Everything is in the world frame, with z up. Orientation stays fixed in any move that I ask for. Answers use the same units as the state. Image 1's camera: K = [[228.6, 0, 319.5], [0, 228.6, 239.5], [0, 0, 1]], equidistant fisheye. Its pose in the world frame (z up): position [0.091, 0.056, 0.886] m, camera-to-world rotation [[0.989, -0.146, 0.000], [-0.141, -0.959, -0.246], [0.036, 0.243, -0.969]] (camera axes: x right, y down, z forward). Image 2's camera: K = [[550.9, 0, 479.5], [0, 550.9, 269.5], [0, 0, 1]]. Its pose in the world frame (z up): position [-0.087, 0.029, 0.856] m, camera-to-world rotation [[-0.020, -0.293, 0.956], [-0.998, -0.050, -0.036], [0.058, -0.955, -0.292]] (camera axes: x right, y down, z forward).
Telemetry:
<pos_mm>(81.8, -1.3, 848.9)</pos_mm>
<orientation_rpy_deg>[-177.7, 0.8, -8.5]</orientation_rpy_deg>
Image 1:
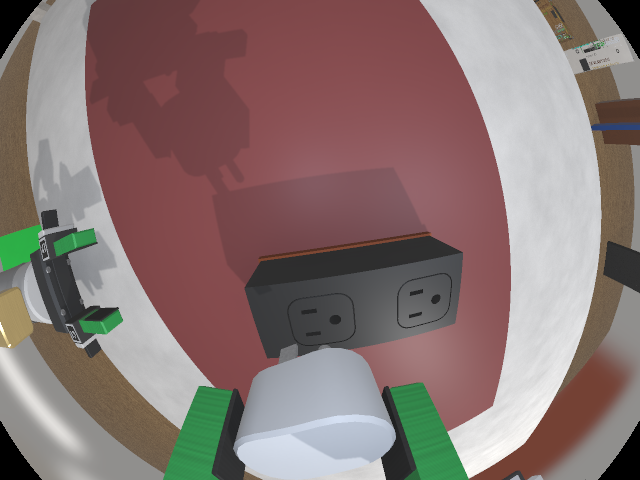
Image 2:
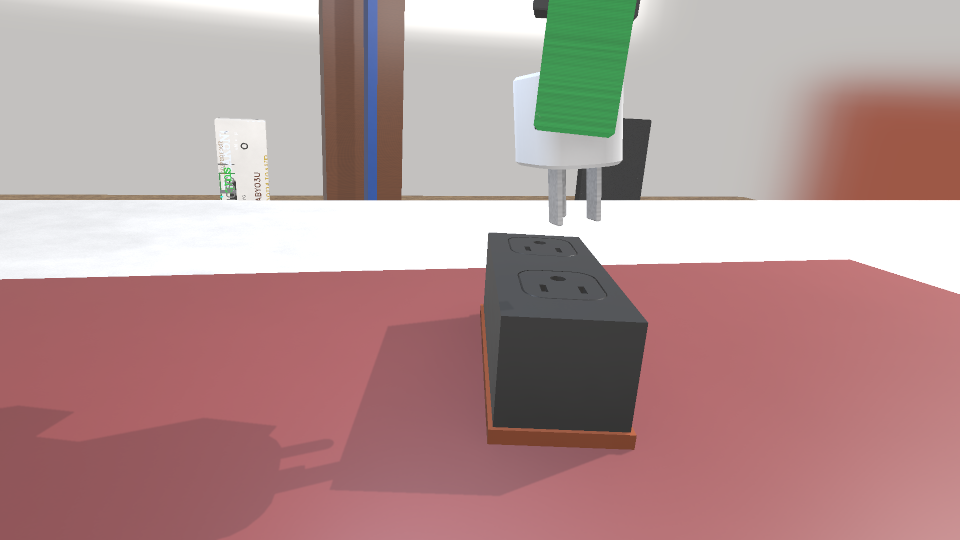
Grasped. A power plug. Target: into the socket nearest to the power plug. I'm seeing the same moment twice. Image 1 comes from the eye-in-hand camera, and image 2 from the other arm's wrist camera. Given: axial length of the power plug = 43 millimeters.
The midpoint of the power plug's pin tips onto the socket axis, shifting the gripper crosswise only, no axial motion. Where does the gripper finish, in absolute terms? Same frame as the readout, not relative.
(87.2, -2.4, 848.9)

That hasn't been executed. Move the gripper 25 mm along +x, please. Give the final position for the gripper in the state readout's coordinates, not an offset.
(106.8, -1.3, 848.9)
